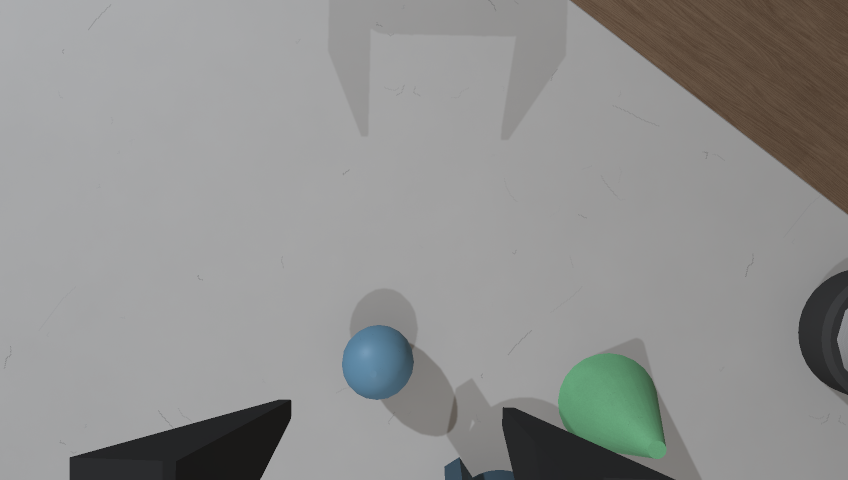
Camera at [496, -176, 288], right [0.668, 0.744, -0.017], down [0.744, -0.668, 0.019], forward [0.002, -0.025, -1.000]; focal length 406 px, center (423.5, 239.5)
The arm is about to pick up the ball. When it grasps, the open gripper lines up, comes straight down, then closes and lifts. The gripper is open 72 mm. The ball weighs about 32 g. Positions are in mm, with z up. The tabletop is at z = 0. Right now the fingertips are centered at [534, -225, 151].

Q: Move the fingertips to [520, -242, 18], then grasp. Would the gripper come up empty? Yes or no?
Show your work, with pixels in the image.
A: Open fingertips: [326, 324] and [434, 327]
Their height above the table: 18 mm
Way in: clear.
The fingers overlap it by 18 mm from their tips.
They meet a corner or a slope.
That's too steep for friction to hold.
Answer: Yes

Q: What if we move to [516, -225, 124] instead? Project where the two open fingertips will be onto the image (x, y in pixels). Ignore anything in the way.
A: [283, 346] and [460, 352]

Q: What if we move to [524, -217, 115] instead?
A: [318, 341] and [485, 347]

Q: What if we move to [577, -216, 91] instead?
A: [405, 407] and [552, 413]

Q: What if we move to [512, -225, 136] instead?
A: [265, 348] and [456, 355]

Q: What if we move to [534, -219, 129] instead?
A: [321, 375] and [504, 381]

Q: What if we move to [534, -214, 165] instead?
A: [303, 404] and [539, 412]

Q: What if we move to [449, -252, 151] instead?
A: [68, 273] and [276, 279]
